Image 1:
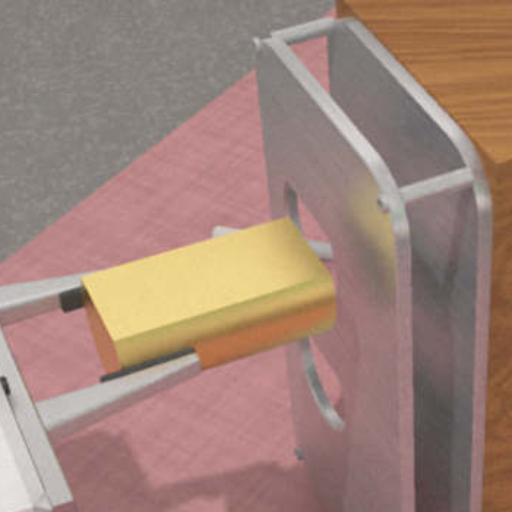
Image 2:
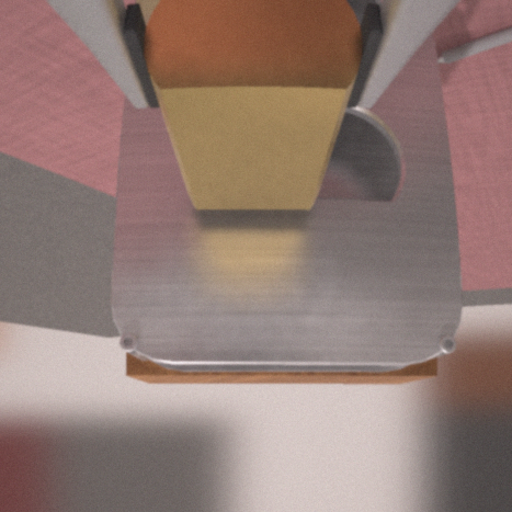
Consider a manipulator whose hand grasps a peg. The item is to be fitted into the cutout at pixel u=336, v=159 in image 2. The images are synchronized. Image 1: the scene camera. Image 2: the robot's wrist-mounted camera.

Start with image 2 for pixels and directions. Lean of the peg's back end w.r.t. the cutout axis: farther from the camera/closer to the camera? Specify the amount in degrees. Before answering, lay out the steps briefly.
If it were straight, the peg would be seen about 24° from end-on
It's seen about 22° from end-on
Its back end leans 24 - 22 = 2° closer to the camera, so its leading end points farther from the camera
Answer: Closer, 2 degrees
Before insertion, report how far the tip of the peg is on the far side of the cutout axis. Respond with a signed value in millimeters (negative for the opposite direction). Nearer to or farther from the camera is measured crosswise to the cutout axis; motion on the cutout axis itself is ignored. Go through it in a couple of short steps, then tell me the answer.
Image 2: leading end at (253, 173), cutout at (336, 159)
Image 1: leading end at (310, 272), cutout at (309, 240)
Let g be the gap along the axis, d the offset away from image 2's camera, and s the offset to the right in image 2
s ≈ -21.2 mm
In image 2 it looks -10.3 mm out along the axis: 0.45 g + 0.88 d + 0.13 s = -10.3
In image 1 it looks 2.5 mm out along the axis: 0.96 g + 0.22 d + 0.17 s = 2.5
Solving: g = 9.4 mm, d = -13.4 mm
Answer: -13.4
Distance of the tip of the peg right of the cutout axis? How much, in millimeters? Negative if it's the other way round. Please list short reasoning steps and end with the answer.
Leading end at (253, 173), cutout at (336, 159)
Gap along the axis ≈ 9.3 mm
Pushed straight in, it lands at (252, 186)
Its miss has a component of 77.0 px left
Scale that way ≈ 3.63 px/mm
Offset = 77.0 / 3.63 = 21.2 mm
Answer: -21.2
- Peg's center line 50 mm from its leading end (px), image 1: (143, 323)
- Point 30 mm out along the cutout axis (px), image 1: (216, 270)
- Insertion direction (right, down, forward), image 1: [0.91, -0.32, 0.27]
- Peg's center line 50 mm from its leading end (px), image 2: (253, 72)
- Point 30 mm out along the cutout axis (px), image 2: (355, 107)
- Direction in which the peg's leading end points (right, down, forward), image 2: [0.00, 0.00, 1.00]
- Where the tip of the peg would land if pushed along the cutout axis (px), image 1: (339, 262)
